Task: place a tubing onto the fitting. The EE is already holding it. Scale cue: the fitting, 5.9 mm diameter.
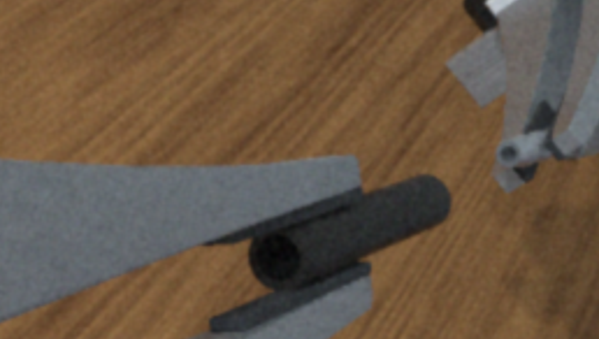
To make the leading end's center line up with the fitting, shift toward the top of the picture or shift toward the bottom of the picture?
Up

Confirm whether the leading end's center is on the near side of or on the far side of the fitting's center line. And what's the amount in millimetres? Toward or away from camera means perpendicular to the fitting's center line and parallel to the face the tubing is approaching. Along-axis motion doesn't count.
Far side, 6.9 mm

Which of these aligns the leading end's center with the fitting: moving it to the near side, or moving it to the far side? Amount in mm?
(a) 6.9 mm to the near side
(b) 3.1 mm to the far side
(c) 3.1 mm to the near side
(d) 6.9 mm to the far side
a

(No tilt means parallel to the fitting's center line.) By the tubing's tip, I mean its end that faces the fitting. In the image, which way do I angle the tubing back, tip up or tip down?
Tip down

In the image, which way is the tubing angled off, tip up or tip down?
Tip up
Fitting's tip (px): (508, 154)
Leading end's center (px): (426, 200)
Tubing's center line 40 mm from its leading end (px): (290, 253)
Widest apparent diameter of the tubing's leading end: 55 px
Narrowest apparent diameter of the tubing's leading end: 50 px
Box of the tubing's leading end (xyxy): [401, 173, 452, 227]
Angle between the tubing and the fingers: 0°
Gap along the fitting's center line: 20.4 mm
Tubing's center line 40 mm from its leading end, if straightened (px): (290, 240)
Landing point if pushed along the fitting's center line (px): (479, 185)
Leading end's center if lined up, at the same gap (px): (458, 166)
